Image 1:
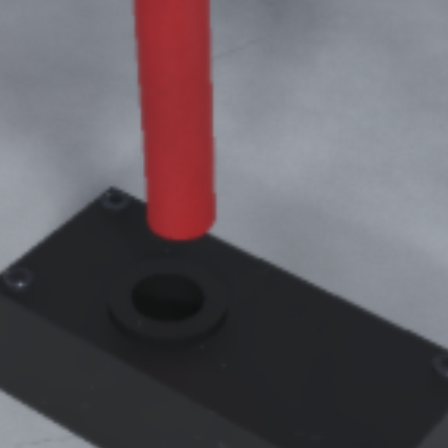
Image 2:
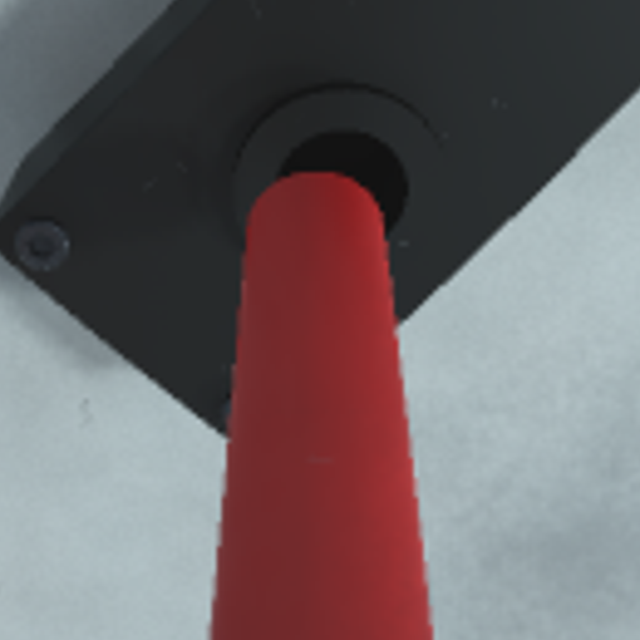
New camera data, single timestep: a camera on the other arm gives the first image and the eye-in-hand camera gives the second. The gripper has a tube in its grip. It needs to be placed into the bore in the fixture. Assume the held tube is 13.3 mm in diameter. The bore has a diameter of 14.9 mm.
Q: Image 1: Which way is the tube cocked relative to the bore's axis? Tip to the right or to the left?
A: right
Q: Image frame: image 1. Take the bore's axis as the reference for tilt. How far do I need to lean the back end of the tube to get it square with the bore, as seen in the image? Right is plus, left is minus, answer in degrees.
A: 4°
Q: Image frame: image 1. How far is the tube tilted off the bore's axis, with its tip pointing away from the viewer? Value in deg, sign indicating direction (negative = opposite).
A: -1
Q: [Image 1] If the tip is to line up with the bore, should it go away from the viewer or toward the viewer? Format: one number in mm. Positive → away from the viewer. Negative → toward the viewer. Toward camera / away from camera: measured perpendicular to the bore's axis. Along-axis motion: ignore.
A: -3.9
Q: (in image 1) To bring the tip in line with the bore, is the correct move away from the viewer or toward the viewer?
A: toward
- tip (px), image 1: (181, 217)
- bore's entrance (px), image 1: (167, 297)
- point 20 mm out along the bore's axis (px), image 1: (170, 220)
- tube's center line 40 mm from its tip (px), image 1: (173, 42)
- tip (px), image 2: (315, 232)
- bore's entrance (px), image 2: (341, 192)
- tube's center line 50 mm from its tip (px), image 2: (320, 570)
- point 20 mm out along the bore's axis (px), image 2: (352, 265)
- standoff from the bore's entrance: 17.7 mm
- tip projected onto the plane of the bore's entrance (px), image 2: (309, 170)
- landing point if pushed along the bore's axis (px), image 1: (178, 284)
